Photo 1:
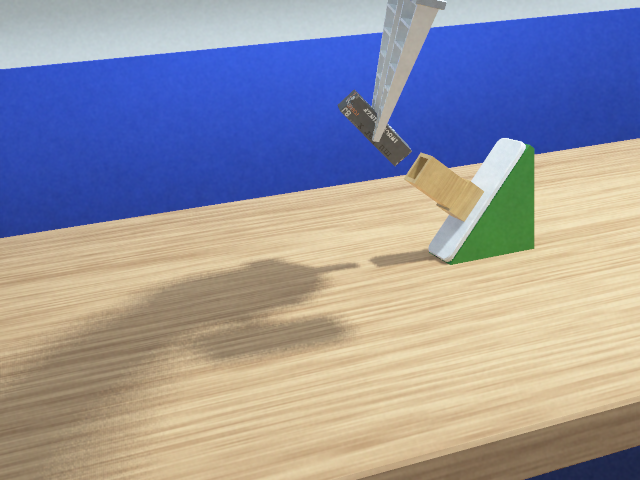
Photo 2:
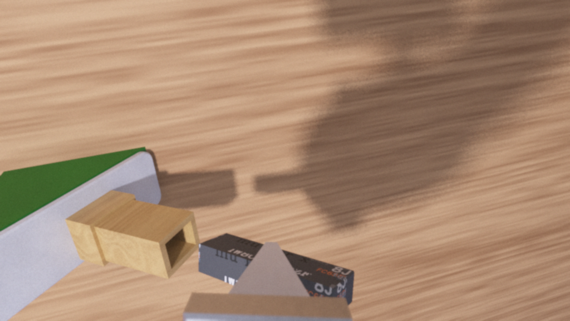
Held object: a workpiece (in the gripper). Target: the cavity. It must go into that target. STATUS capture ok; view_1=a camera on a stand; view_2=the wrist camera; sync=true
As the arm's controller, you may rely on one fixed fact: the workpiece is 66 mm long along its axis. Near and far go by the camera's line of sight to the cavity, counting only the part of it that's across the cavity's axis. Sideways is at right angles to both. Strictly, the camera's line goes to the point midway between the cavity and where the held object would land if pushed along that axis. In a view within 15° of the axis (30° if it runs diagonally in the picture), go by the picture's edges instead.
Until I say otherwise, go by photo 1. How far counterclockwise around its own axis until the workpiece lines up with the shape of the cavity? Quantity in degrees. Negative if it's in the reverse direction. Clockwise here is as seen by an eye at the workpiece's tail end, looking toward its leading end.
+18

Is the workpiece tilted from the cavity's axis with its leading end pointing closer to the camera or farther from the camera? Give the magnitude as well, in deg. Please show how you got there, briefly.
Leading end at (401, 156)
50 mm back along its center line: (360, 114)
If it were straight, that would be at (354, 121)
The difference has a component of 0.7 px closer to the camera
At about 0.46 px/mm, that's 0.7 / 0.46 = 1.5 mm
Its tail end leans asin(1.5 / 50) = 2° that way, so its leading end points farther from the camera
Final answer: farther, 2°

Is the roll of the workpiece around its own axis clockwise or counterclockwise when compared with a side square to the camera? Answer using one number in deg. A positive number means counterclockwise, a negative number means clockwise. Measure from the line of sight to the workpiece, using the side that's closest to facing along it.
-7

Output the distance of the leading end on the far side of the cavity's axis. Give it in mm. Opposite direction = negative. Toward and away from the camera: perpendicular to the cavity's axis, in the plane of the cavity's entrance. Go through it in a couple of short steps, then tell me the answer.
Photo 1: leading end at (401, 156), cavity at (417, 167)
Photo 2: leading end at (211, 251), cavity at (181, 244)
Let g be the gap along the axis, d the offset away from photo 1's camera, and s the offset downward in photo 1
s ≈ -0.1 mm
In photo 1 it looks 15.6 mm out along the axis: 0.89 g + 0.45 d = 15.6
In photo 2 it looks -0.2 mm across the axis (down is positive): 0.79 d - 0.61 s = -0.2
Solving: g = 17.7 mm, d = -0.3 mm
Final answer: -0.3

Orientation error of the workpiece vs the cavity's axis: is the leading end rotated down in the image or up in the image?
down

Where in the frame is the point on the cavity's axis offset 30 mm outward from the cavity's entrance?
(390, 147)

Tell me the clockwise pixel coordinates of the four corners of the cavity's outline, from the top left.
(420, 156), (428, 159), (414, 179), (407, 176)

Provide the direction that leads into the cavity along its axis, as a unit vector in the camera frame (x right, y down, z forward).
[0.77, 0.49, 0.40]

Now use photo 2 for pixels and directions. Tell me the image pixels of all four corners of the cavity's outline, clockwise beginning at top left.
(164, 244), (190, 220), (195, 244), (171, 269)

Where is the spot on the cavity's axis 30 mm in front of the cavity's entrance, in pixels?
(235, 257)

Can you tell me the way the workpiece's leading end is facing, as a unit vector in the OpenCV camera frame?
[-0.84, -0.13, 0.53]

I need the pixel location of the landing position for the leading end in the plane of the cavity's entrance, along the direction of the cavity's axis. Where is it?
(181, 243)

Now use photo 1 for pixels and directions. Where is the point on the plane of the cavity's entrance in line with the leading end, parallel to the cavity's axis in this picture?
(417, 167)

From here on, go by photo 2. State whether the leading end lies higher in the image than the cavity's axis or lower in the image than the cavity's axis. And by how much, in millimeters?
higher, 0.2 mm

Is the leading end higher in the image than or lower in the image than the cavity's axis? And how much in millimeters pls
higher, 0.2 mm
